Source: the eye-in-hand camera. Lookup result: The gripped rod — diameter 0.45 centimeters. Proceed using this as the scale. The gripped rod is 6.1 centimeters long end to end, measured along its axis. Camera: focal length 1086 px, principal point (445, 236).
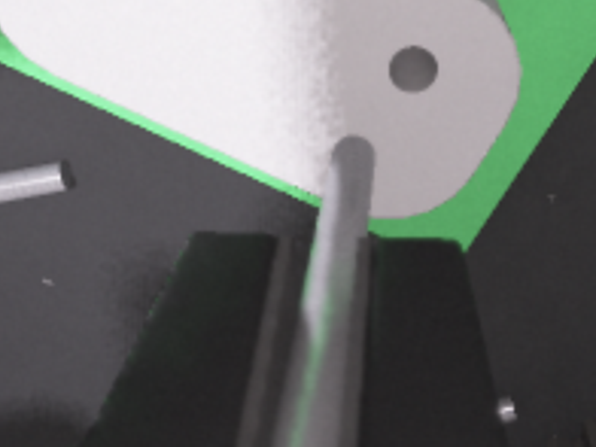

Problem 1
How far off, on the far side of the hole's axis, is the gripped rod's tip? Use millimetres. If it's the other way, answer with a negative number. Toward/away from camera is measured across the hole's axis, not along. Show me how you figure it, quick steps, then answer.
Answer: Tip at (353, 156), hole at (413, 69)
Gap along the axis ≈ 4.2 mm
Pushed straight in, it lands at (353, 139)
Its miss has a component of 62.7 px further from the camera
Scale that way ≈ 8.82 px/mm
Offset = 62.7 / 8.82 = 7.1 mm
=> 7.1

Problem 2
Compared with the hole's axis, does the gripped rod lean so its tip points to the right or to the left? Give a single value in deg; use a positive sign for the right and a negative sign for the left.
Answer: 3

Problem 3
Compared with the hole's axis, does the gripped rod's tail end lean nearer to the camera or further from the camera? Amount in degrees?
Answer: 7° nearer
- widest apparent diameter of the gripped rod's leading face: 44 px
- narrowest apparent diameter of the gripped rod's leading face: 41 px
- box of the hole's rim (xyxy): [388, 46, 437, 92]
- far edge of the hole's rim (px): (415, 92)
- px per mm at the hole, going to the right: 9.6
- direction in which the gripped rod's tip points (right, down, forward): [-0.02, -0.40, 0.92]
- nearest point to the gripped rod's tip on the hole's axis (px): (416, 84)
